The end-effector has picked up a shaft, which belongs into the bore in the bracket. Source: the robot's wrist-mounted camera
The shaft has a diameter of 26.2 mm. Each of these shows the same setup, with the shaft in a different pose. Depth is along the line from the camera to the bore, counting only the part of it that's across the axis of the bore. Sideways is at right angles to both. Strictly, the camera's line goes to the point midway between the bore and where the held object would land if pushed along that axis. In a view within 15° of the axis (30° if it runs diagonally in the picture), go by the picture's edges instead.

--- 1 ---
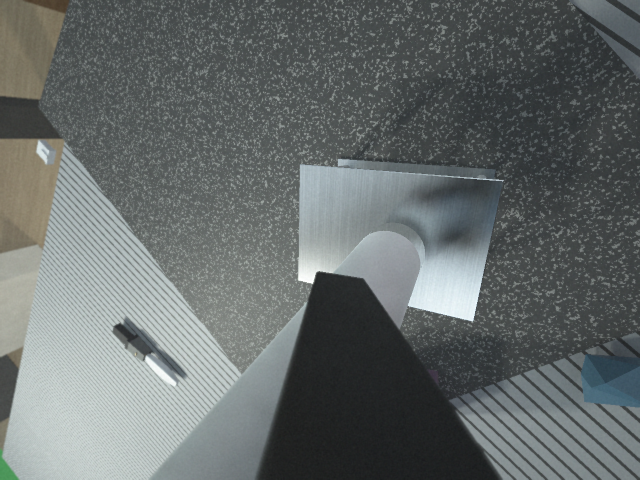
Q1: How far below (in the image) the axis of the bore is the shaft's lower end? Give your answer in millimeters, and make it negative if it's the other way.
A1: 0
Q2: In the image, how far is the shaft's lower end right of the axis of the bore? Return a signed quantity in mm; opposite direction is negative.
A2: 0
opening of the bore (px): [393, 252]
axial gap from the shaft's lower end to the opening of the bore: 13 mm

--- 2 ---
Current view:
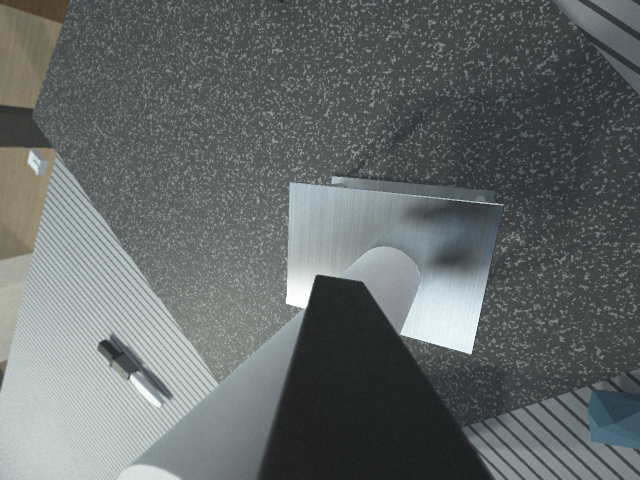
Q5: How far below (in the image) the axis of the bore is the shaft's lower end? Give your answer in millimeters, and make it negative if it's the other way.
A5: 0
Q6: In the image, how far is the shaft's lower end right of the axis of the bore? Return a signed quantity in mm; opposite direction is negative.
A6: 0
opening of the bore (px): [386, 277]
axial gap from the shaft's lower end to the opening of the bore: 1 mm

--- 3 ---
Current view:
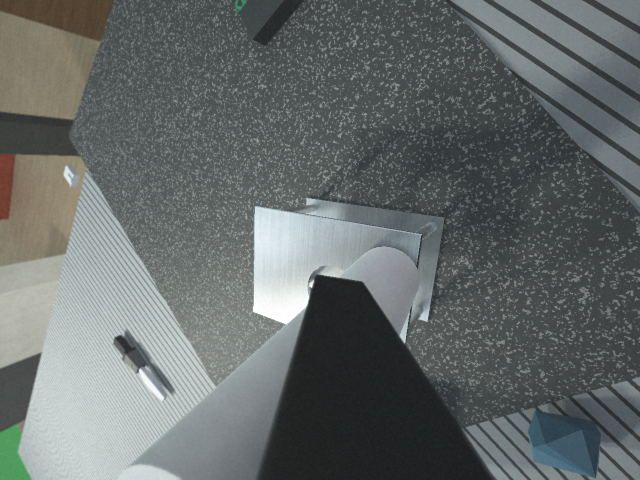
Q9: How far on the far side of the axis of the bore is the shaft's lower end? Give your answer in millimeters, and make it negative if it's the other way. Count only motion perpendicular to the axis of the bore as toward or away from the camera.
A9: -27
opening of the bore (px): [331, 293]
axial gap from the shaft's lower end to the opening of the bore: 2 mm

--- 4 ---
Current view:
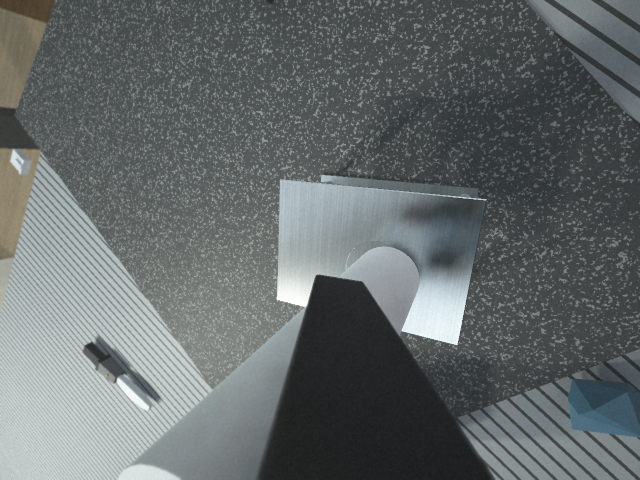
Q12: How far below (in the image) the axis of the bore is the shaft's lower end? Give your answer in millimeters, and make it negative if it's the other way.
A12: 1
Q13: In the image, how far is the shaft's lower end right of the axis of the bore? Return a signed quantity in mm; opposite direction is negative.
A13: 5
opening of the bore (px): [375, 271]
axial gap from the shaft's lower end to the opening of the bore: 3 mm

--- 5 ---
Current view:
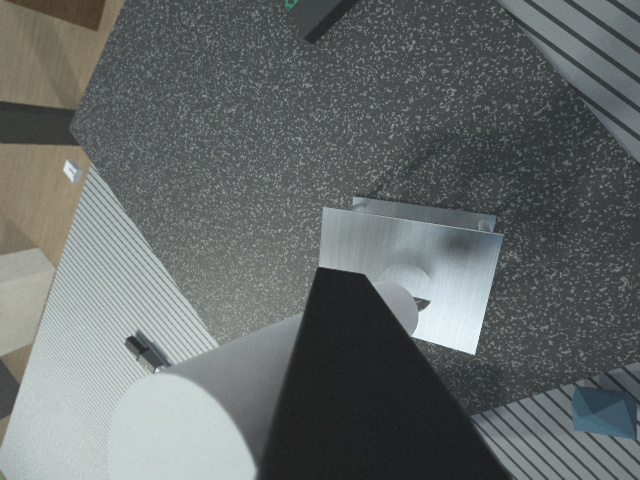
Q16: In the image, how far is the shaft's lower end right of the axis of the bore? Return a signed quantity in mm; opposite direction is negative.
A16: -3
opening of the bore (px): [404, 289]
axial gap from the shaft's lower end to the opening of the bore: 29 mm

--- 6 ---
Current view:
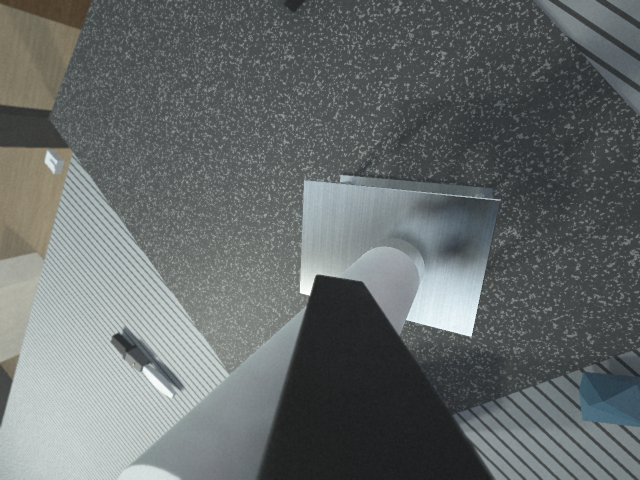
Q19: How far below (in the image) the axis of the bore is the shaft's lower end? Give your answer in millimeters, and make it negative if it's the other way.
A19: 0
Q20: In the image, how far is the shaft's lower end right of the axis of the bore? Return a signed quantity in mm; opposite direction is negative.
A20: 0
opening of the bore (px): [393, 266]
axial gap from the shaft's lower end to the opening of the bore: 15 mm
